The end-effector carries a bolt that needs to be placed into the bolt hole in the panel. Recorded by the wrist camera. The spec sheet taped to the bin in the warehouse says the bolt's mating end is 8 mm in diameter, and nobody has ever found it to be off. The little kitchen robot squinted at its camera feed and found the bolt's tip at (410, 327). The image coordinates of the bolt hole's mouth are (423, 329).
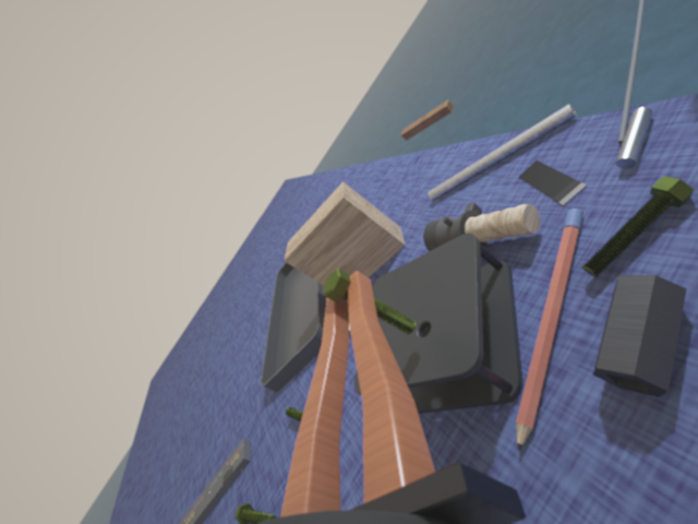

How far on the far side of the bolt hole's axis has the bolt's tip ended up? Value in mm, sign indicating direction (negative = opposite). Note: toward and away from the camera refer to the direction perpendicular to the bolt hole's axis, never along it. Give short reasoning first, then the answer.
Tip at (410, 327), bolt hole at (423, 329)
Gap along the axis ≈ 11.2 mm
Pushed straight in, it lands at (425, 337)
Its miss has a component of 5.7 px nearer to the camera
Scale that way ≈ 1.27 px/mm
Offset = 5.7 / 1.27 = 4.5 mm
Final answer: -4.5
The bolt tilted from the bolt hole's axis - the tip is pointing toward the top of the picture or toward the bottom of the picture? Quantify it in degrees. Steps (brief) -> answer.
Tip at (410, 327)
50 mm back along its center line: (330, 281)
If it were straight, that would be at (334, 277)
The difference has a component of 5.4 px toward the bottom of the picture
At about 2.21 px/mm, that's 5.4 / 2.21 = 2.4 mm
Its tail end leans asin(2.4 / 50) = 3° that way, so its tip points toward the top of the picture
Final answer: up, 3°
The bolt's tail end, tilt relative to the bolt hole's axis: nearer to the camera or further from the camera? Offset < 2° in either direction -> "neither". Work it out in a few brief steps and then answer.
If it were straight, the bolt would be seen about 53° from end-on
It's seen about 54° from end-on
Its tail end leans 54 - 53 = 1° further from the camera, so its tip points nearer to the camera
Final answer: neither
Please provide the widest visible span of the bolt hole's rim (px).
17 px
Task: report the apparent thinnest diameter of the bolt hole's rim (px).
11 px
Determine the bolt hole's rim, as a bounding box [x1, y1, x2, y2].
[417, 321, 430, 337]
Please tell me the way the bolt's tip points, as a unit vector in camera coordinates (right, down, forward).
[0.79, 0.48, 0.37]
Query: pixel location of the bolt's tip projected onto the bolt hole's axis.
(409, 319)
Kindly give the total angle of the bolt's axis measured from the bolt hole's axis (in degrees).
3°
